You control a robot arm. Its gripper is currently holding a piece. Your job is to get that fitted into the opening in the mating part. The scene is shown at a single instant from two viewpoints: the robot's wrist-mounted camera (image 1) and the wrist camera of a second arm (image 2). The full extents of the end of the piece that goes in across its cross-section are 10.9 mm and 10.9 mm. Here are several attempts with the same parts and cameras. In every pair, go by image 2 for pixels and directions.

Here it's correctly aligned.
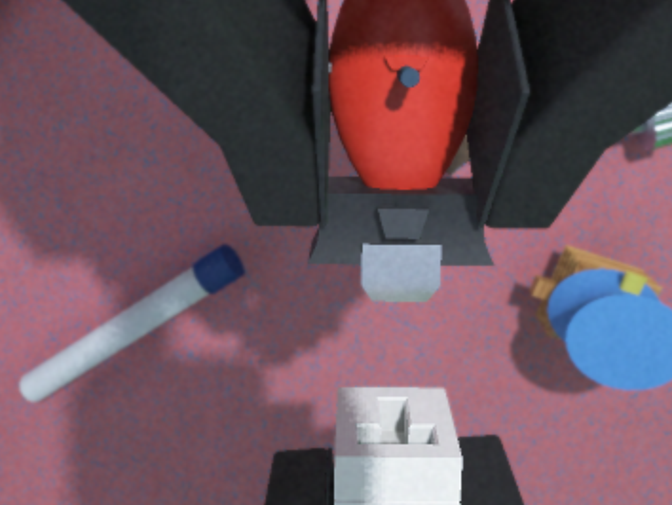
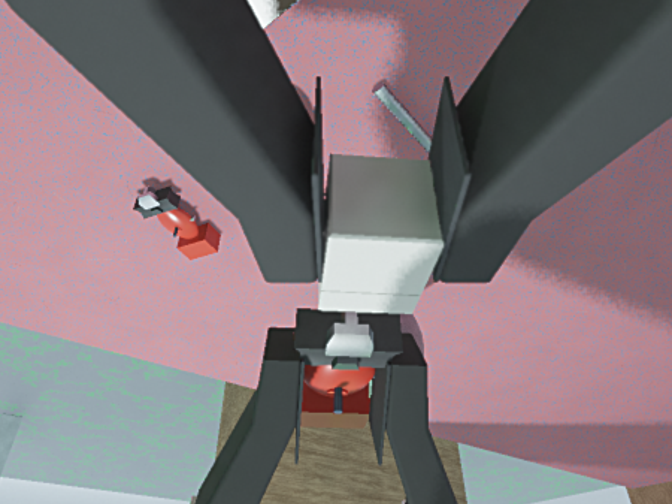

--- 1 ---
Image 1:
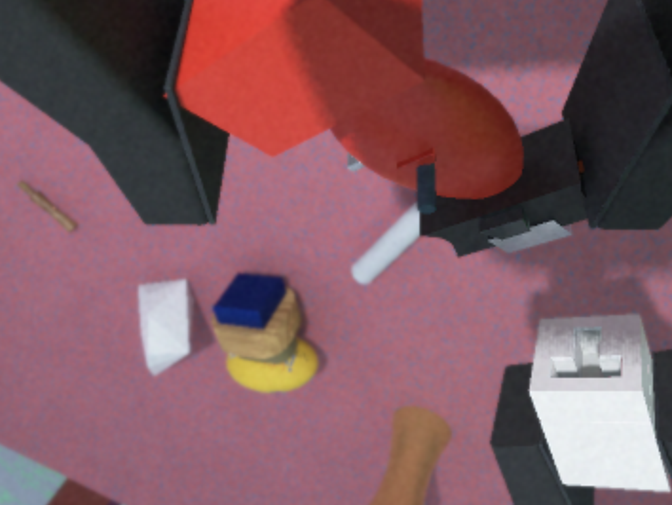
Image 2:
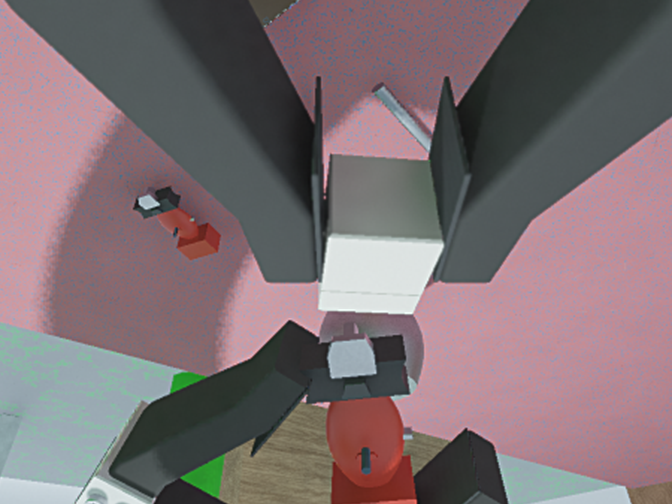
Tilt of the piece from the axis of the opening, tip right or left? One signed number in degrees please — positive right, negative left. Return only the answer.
-20.2
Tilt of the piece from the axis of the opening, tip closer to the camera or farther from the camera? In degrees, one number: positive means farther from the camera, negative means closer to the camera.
+28.8
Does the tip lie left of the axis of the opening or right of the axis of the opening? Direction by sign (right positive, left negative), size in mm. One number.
+0.2
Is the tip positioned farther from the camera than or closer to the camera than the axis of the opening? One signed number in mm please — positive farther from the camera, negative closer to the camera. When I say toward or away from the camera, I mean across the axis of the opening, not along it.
+0.1
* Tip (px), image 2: x=349, y=331
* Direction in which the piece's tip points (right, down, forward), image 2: [-0.14, -0.93, -0.33]
